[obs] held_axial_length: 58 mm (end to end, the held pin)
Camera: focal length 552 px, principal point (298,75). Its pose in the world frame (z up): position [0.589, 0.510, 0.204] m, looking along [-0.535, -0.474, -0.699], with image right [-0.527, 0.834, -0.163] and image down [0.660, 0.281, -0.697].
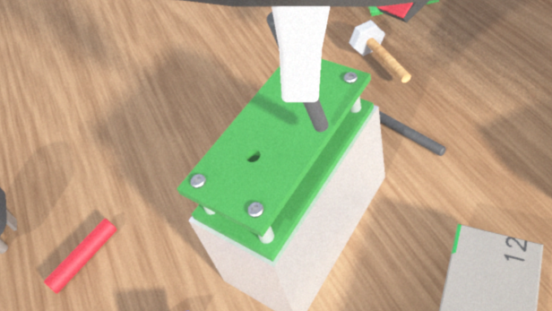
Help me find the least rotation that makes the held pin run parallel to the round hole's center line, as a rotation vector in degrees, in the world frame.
[2, -11, 0]
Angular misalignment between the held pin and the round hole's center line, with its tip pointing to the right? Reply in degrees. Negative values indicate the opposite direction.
6
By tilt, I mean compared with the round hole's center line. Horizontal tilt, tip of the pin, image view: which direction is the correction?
Left
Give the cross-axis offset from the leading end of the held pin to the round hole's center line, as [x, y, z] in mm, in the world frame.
[15.8, -19.8, 0.0]
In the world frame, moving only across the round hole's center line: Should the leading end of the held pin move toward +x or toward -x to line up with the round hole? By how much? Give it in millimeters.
+x, 16 mm
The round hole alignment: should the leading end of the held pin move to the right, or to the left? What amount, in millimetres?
Left, 25 mm
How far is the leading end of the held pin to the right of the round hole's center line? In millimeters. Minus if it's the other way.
25
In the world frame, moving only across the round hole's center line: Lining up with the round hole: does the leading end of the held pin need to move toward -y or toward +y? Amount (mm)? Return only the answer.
-y, 20 mm
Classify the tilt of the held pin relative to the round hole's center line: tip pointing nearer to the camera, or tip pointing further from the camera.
Further
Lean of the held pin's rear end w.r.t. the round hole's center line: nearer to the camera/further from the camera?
Nearer
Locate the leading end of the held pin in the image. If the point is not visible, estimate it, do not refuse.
(321,126)
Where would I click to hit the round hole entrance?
(253,155)
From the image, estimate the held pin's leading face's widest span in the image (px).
12 px
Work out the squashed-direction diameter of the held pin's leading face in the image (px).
10 px
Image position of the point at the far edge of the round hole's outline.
(251,150)
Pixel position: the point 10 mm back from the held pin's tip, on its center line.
(315,111)
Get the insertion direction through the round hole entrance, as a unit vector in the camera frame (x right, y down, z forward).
[0.16, 0.70, 0.70]
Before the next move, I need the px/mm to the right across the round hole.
2.9
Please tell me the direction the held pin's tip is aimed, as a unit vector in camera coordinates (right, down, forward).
[0.23, 0.55, 0.81]
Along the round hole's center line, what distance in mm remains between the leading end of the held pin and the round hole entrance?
9 mm
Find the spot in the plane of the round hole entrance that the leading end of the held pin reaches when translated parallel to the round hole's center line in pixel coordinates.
(324,142)
